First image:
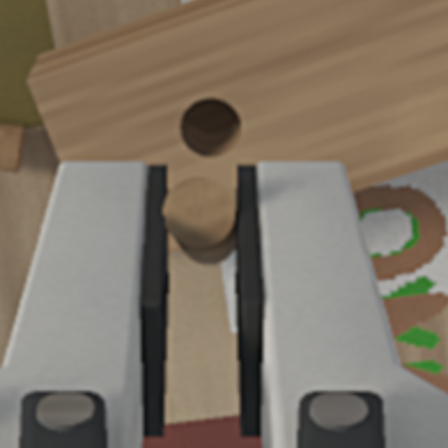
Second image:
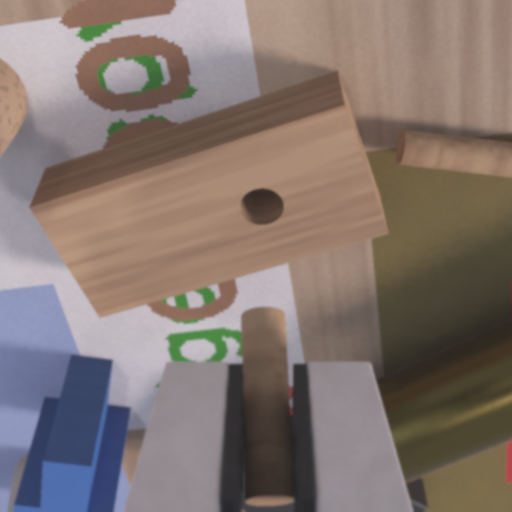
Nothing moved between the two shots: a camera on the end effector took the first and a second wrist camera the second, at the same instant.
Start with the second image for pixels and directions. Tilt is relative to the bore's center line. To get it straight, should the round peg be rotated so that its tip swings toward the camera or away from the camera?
Away from the camera

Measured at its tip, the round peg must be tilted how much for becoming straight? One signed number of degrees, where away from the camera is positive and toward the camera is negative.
+25.3°
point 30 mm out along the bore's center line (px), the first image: (209, 196)
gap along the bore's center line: 36 mm
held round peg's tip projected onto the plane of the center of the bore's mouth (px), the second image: (262, 195)
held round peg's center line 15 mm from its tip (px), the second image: (266, 405)
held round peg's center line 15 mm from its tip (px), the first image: (204, 224)
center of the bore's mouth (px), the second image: (261, 206)
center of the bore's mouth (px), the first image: (210, 127)
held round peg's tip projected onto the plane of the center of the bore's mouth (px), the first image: (210, 146)
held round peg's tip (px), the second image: (263, 315)
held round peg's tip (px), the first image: (208, 235)

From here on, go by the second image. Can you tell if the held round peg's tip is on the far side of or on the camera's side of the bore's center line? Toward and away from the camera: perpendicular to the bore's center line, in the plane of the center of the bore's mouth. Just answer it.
camera's side

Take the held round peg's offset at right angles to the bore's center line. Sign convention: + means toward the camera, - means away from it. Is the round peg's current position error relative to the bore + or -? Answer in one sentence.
The error is +.
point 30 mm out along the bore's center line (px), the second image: (262, 303)
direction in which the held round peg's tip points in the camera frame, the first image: [0.04, 0.06, 1.00]
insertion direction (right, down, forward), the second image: [-0.01, -0.57, 0.82]

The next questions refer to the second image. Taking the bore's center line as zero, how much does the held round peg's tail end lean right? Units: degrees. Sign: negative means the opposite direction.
1.5

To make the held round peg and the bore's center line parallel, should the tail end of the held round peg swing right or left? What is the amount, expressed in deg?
left, 1.5 degrees

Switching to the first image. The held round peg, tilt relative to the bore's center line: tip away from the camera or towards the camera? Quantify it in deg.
away, 25.2 degrees

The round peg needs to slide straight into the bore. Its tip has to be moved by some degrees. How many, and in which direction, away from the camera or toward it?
25.2 degrees, toward the camera.
